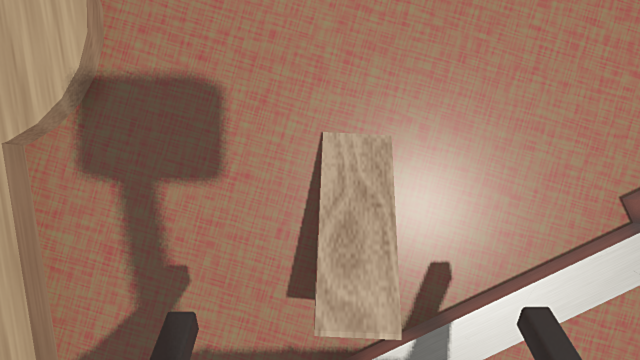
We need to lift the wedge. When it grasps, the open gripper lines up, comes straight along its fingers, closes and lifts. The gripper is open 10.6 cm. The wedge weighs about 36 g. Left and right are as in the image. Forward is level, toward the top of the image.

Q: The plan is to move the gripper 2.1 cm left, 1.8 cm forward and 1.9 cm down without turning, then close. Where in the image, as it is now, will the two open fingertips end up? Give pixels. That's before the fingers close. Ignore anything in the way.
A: [155, 254] and [438, 250]

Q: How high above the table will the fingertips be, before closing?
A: 3.8 cm

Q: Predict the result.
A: The fingers miss it, and close on air.

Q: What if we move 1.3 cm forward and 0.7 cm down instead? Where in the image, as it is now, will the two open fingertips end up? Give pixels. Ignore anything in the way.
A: [203, 275] and [508, 271]

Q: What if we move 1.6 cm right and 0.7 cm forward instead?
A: [244, 299] and [564, 295]
